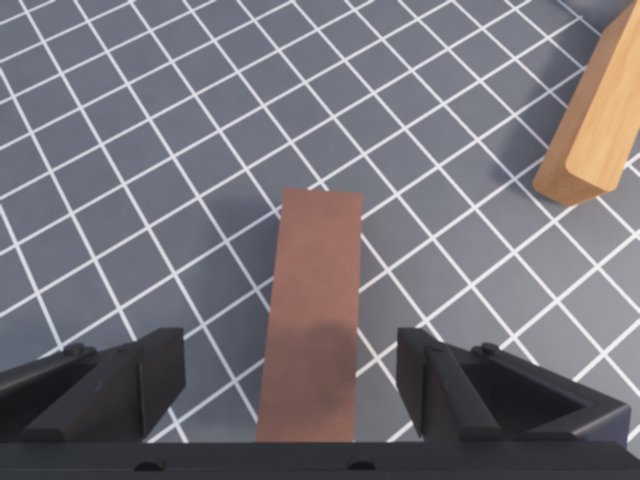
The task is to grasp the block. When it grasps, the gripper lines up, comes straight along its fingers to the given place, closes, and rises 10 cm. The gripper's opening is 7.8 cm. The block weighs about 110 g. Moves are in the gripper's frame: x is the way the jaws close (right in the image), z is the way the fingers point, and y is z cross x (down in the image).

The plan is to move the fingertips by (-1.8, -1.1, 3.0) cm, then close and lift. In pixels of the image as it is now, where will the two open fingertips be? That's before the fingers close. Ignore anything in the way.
(177, 300) and (341, 300)

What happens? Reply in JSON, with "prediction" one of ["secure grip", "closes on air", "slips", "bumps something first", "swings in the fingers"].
{"prediction": "bumps something first"}

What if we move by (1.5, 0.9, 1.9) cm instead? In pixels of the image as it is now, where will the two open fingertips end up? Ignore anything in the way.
(241, 353) and (418, 352)

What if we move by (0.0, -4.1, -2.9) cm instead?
(119, 260) and (434, 260)

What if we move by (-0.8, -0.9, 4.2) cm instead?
(207, 298) and (357, 298)

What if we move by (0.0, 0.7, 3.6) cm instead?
(220, 332) and (375, 332)

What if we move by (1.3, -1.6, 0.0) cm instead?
(218, 315) and (432, 315)

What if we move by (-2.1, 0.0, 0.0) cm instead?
(127, 357) and (339, 356)

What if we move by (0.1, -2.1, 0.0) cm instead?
(183, 301) and (399, 301)

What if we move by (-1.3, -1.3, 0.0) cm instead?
(148, 322) and (363, 322)
